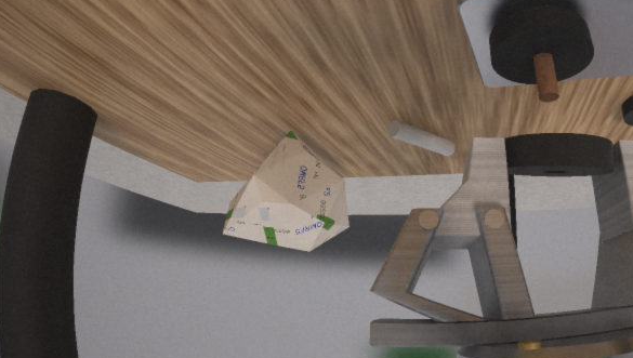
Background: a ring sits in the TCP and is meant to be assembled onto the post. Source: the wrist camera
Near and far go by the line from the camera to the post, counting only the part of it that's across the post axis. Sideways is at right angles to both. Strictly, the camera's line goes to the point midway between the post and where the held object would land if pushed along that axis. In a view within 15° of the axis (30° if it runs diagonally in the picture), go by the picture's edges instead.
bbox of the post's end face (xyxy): [539, 92, 559, 102]
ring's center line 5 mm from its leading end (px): [555, 160]
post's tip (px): [549, 97]
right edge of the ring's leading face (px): [612, 143]

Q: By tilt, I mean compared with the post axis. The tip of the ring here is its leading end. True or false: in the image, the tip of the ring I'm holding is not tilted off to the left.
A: True

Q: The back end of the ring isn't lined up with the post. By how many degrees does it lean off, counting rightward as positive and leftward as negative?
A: -6°
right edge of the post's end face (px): [559, 96]
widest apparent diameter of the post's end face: 20 px
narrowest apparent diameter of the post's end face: 9 px
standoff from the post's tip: 15.1 mm

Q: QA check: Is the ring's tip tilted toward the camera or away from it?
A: The tip is tilted 10° toward the camera.
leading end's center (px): [554, 143]
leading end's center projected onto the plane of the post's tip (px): [549, 97]
